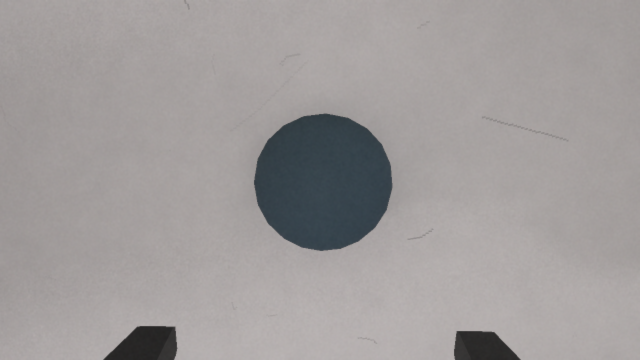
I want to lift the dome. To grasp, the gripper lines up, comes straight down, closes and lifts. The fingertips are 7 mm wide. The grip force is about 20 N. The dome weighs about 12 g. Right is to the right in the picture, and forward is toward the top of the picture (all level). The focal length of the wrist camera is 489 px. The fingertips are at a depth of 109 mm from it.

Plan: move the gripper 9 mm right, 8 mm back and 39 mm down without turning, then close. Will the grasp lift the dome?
No

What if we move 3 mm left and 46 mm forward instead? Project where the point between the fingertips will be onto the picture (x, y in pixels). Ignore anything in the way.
(297, 140)
